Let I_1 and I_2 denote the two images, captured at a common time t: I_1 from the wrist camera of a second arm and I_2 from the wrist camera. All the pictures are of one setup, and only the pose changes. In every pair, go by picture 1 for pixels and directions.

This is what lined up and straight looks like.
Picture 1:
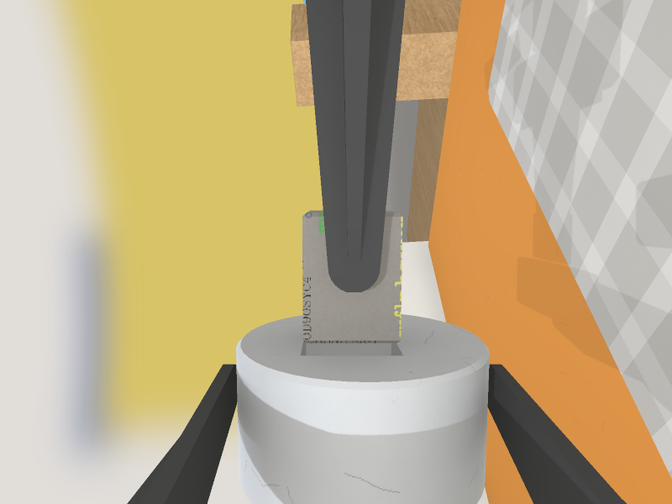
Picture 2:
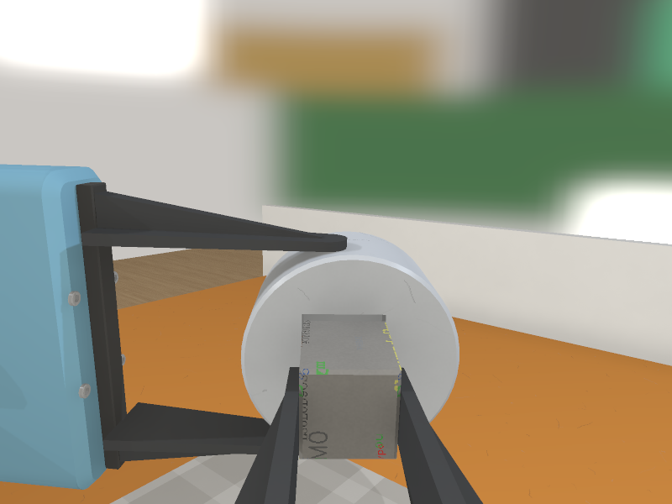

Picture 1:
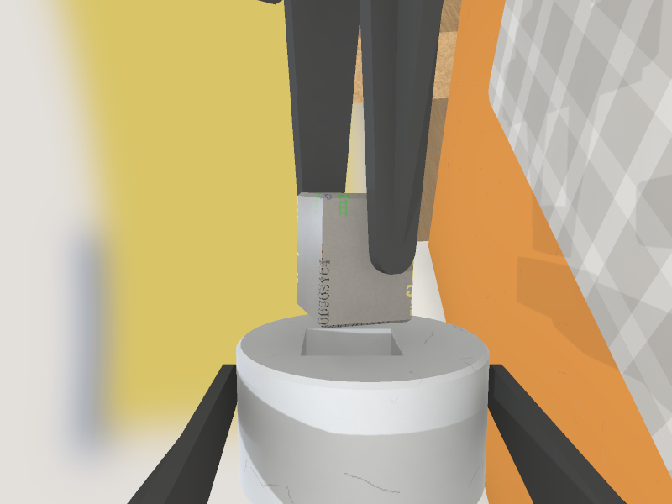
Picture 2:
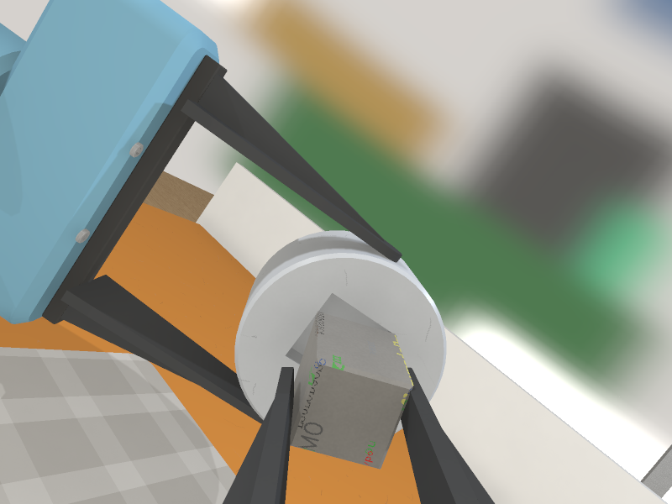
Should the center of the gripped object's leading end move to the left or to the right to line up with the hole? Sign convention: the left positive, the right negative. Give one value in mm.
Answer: 0.1
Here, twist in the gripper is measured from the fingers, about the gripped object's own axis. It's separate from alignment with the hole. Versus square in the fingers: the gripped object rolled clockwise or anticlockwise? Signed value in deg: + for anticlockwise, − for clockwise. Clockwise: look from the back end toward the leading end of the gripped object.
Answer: -17
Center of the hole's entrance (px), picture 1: (350, 341)
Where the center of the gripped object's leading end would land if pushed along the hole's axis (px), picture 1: (350, 340)

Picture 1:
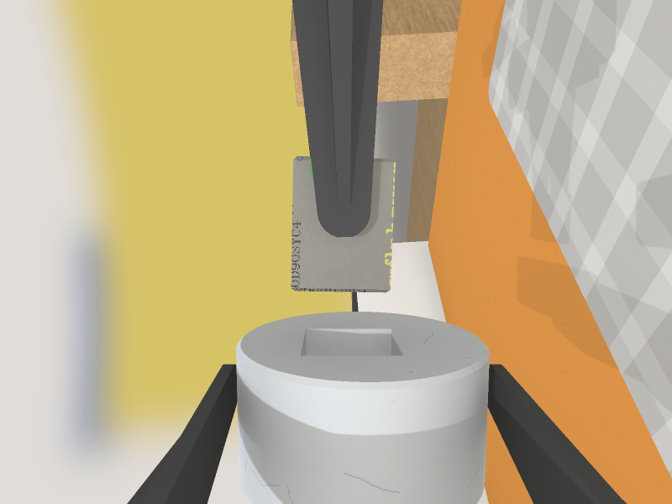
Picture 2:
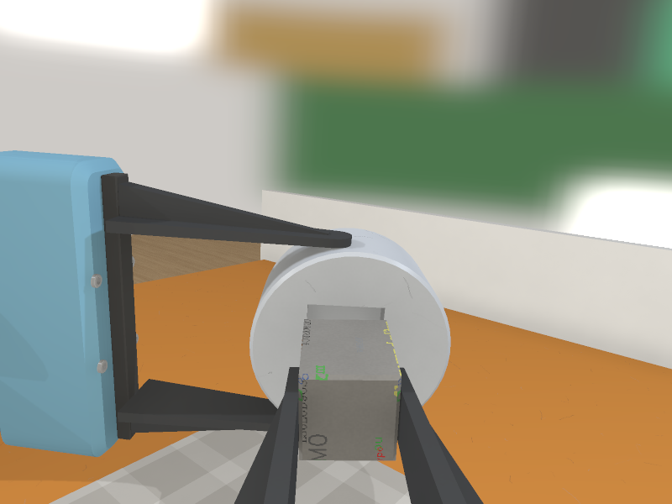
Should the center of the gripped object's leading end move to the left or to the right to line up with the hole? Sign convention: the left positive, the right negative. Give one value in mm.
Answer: -3.4
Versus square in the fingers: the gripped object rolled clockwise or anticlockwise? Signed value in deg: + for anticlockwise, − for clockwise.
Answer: 0
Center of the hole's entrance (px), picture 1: (350, 341)
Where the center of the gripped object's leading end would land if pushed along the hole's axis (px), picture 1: (338, 342)

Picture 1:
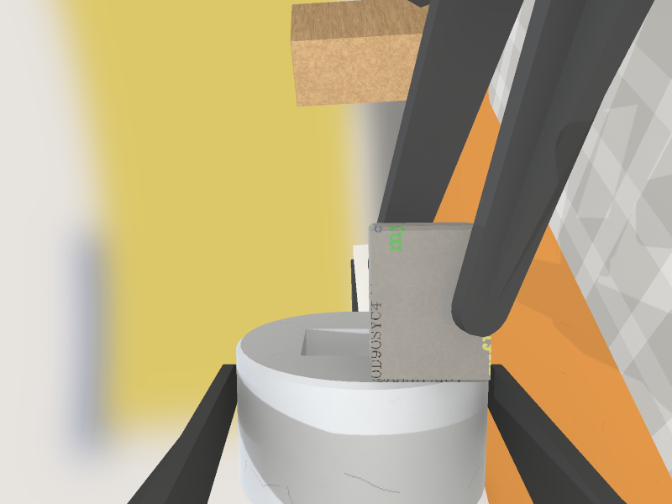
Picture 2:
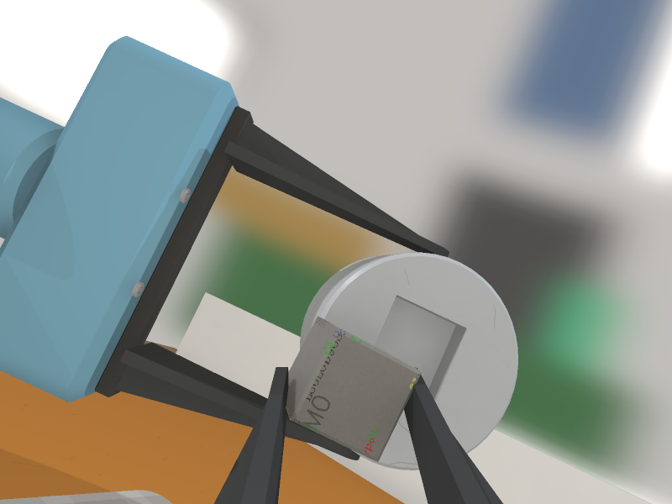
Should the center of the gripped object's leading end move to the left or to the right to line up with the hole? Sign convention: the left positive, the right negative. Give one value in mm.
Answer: 19.0
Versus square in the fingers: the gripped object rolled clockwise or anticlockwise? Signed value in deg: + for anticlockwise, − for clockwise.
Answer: -27
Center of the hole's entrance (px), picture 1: (350, 341)
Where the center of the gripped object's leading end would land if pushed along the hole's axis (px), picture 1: (423, 367)
